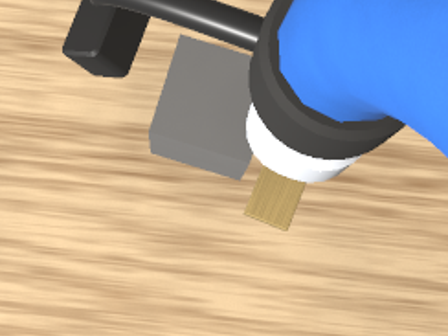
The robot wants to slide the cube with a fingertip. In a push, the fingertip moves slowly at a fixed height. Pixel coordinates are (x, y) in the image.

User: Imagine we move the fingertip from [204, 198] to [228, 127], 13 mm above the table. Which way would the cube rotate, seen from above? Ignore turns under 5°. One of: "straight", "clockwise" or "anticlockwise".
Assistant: anticlockwise
